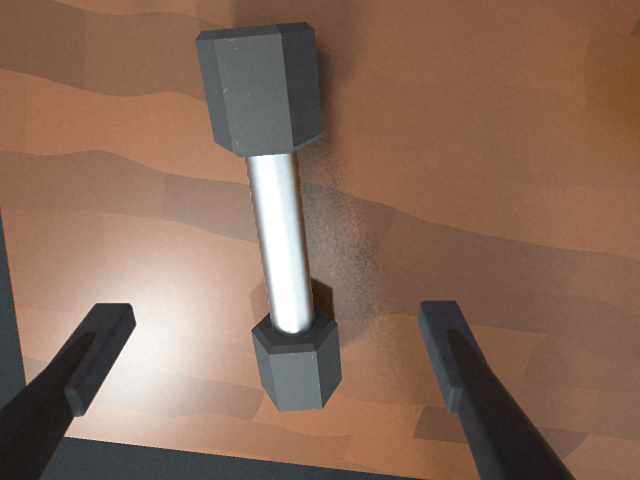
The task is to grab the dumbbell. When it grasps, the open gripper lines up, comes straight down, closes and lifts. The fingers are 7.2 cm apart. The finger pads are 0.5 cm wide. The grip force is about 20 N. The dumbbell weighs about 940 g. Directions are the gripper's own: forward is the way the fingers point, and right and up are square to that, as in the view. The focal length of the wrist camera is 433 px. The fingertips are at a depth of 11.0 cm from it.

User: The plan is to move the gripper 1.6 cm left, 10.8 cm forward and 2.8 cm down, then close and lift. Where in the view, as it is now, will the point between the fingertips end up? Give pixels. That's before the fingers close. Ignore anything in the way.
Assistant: (264, 230)

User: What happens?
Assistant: It's held firmly, and lifts cleanly.
